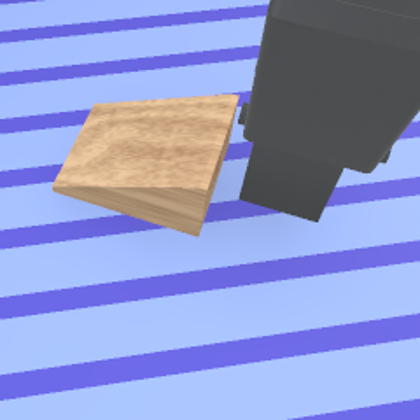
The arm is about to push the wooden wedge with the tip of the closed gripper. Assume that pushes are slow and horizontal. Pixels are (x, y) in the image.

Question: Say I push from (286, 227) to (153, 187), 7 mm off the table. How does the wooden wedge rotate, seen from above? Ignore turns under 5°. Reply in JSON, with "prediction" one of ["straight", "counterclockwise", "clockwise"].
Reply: {"prediction": "clockwise"}

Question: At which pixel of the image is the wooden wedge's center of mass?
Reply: (162, 157)

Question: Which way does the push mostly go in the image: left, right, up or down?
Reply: left
